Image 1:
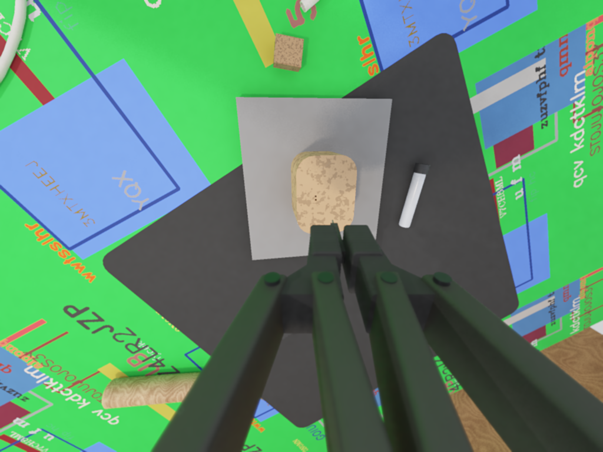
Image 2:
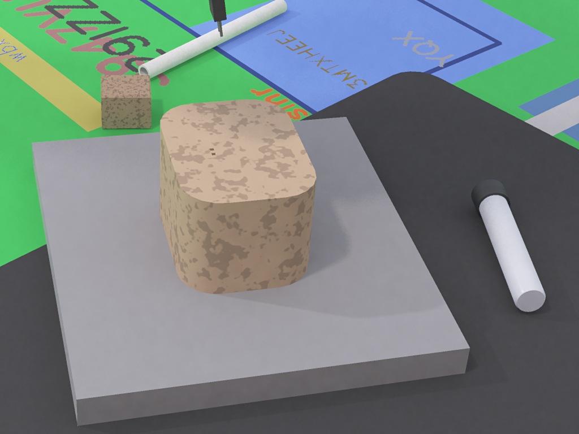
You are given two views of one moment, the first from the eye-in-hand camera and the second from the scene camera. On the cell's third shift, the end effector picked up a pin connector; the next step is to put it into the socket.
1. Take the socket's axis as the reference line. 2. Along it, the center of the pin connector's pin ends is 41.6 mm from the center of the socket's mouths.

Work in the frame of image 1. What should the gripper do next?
Tilt the pin connector's rear end 9° right and 6° up in the image, pivoting on its tip. Move the pin connector 2 mm up in the image. Then push it straight in.

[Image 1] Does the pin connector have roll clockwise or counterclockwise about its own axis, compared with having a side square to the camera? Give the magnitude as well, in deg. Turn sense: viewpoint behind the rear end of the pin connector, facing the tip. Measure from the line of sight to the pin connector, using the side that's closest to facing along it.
Can't tell exactly from this view: somewhere between 59° clockwise and 9° clockwise. I'd look again from closer, or from another side.
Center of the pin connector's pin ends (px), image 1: (332, 222)
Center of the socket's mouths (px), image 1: (315, 198)
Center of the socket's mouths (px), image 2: (212, 151)
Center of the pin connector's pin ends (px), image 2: (220, 33)
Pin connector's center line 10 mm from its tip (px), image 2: (217, 3)
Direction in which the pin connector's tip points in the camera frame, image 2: [0.06, 0.72, 0.70]
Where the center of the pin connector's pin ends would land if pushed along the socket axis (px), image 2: (215, 155)
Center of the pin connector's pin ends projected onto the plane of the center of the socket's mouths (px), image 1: (316, 201)

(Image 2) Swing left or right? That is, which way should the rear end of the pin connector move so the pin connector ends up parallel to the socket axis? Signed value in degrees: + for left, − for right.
-7

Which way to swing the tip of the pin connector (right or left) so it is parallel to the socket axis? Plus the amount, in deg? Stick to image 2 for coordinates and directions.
Left, 7°
